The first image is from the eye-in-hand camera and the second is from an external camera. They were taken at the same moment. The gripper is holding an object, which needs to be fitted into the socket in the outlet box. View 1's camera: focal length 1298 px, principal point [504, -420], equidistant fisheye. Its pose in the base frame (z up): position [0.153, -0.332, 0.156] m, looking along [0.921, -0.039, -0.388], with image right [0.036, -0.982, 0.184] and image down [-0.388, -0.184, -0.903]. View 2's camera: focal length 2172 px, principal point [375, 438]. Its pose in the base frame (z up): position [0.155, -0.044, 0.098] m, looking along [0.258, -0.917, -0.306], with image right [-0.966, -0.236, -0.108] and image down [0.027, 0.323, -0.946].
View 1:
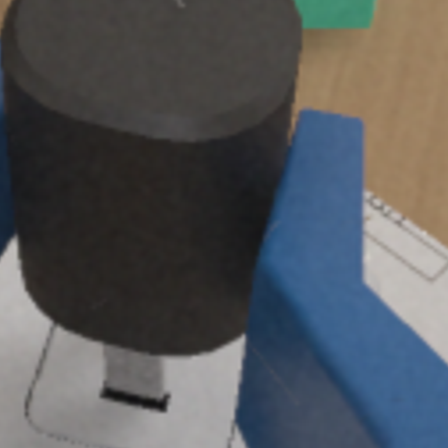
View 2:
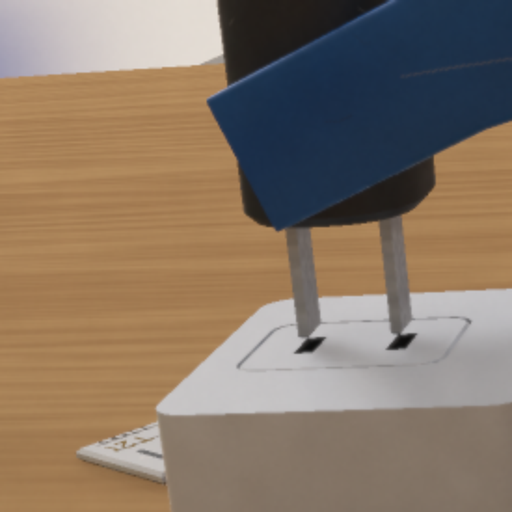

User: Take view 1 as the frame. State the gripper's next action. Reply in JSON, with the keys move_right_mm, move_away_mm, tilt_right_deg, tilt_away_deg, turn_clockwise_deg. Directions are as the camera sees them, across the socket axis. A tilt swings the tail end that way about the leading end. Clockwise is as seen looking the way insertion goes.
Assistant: {"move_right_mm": -0.1, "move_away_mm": 0.2, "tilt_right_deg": 0, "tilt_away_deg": 0, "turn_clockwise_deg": 0}
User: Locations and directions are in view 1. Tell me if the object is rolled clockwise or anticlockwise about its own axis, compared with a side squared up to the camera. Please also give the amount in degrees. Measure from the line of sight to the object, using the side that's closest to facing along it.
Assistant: 13° clockwise
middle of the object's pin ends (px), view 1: [147, 345]
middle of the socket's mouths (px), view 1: [147, 351]
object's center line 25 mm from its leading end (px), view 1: [148, 217]
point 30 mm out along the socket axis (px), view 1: [146, 195]
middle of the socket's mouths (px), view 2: [355, 343]
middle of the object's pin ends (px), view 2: [355, 330]
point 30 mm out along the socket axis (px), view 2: [330, 120]
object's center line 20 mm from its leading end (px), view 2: [339, 183]
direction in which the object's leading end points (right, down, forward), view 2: [0.11, 0.95, 0.30]
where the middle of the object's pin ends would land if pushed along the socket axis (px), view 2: [357, 343]
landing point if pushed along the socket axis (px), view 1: [147, 352]
